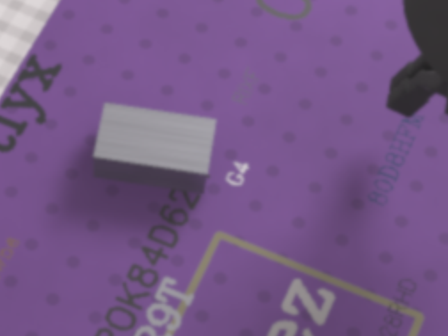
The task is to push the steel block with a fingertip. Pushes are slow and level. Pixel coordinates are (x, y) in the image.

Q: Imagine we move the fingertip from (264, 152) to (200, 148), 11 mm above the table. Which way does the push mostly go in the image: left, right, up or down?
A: left

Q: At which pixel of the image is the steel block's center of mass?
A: (154, 148)

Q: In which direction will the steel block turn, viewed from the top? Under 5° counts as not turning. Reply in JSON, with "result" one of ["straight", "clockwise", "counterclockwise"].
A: {"result": "straight"}
